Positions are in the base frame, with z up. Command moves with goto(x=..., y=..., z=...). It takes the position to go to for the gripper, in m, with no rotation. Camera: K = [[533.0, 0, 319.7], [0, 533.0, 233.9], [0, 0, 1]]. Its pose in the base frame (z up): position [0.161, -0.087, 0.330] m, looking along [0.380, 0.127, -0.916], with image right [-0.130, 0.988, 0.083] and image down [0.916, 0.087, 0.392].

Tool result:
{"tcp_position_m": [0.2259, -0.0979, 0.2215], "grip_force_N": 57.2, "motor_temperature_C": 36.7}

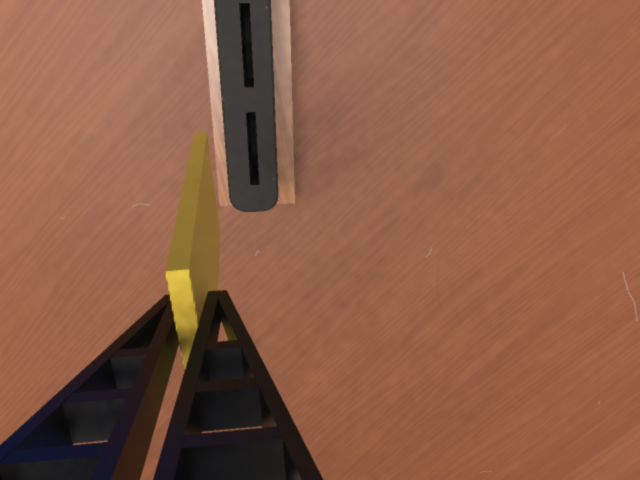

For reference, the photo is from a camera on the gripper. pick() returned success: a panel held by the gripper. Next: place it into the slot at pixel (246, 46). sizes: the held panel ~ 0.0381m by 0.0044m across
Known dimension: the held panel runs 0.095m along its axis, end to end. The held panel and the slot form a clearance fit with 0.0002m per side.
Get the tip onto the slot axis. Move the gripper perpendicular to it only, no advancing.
goto(x=0.1834, y=-0.0907, z=0.2215)

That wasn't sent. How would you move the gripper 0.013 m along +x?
goto(x=0.2389, y=-0.0979, z=0.2215)
